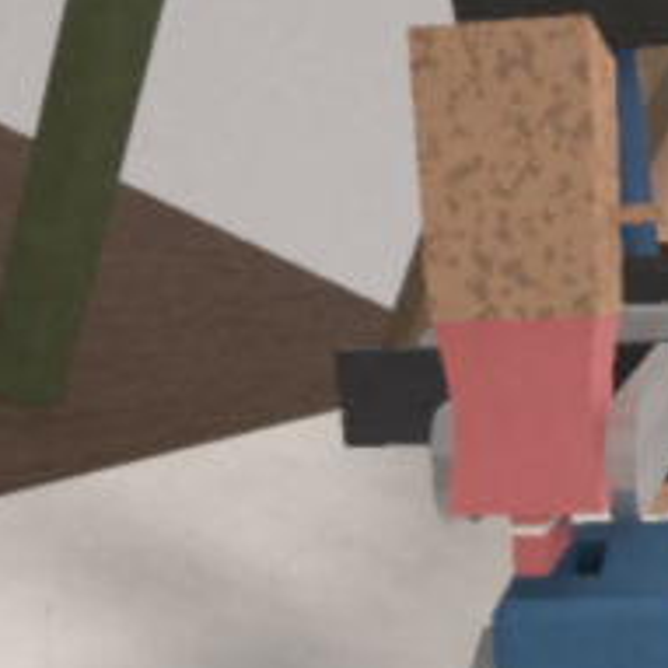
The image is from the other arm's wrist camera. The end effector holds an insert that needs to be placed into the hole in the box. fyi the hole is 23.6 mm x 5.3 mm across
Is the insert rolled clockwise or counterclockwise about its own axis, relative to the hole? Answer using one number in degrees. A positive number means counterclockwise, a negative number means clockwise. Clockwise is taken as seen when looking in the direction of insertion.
-4
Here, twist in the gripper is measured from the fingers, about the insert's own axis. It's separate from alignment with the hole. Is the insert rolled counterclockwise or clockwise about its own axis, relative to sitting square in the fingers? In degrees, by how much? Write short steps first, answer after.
Across its tip, its midline runs from (530, 557) to (559, 557)
Square in the fingers, that would run from (530, 557) to (559, 557)
So it's rolled about 0°
Answer: 0 degrees
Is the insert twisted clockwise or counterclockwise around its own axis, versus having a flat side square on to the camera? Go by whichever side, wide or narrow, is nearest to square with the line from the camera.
Clockwise
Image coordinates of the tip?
(544, 557)
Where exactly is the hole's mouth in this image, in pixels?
(587, 557)
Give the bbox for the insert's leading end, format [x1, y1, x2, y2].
[515, 541, 570, 576]
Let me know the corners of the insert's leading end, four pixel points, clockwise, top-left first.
(543, 541), (570, 541), (546, 575), (515, 576)
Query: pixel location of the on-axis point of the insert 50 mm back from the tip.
(525, 168)
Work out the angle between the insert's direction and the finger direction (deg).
89 degrees
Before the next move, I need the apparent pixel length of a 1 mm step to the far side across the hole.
1.5
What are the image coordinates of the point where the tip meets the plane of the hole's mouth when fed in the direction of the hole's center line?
(545, 575)
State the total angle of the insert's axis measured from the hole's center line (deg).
0 degrees
